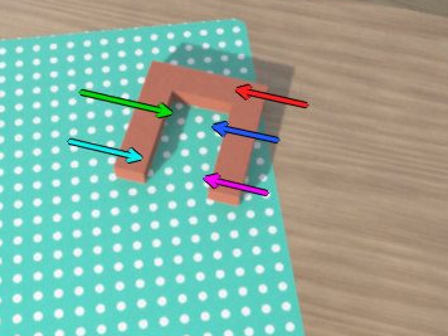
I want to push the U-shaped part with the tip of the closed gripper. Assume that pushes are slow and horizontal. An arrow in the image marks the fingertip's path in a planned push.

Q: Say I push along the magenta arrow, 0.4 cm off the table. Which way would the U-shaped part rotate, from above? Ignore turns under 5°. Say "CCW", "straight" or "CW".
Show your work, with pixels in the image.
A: The push goes from (266, 193) to (206, 178).
In the image, it goes mostly left.
The center of mass is at (195, 122).
The push's line passes below the center of mass.
Pushing left, below the center of mass, turns it clockwise.
Answer: CW
